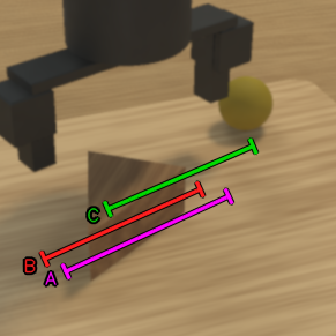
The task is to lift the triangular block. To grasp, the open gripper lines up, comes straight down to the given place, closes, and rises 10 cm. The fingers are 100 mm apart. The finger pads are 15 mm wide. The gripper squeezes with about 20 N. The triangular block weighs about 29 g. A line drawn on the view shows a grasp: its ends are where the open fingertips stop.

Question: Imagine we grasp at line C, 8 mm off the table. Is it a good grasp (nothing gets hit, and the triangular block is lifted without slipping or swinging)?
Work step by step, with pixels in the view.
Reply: Open fingertips: (107, 209) and (253, 146)
Way in: a finger hits the triangular block at (87, 175).
Answer: No
